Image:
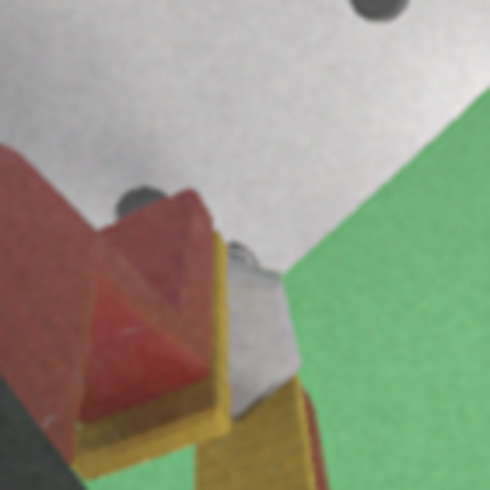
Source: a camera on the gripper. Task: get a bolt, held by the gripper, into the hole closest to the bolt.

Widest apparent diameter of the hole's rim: 63 px
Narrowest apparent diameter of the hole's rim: 58 px
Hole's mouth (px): [145, 215]
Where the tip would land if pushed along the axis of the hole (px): [220, 215]
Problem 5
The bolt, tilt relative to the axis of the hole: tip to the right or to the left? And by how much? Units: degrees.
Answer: Can't tell exactly from this view: somewhere between 15.0 deg left and 22.0 deg right. A closer look or another angle would help.
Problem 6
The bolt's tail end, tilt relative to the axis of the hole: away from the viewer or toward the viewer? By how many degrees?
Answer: Hard to tell from this view: somewhere between 22.0 deg toward and 15.0 deg away. A closer look or another angle would help.
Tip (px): [228, 270]
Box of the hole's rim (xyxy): [114, 186, 176, 244]
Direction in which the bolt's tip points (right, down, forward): [0.10, -0.11, 0.99]
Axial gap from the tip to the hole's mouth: 21.4 mm
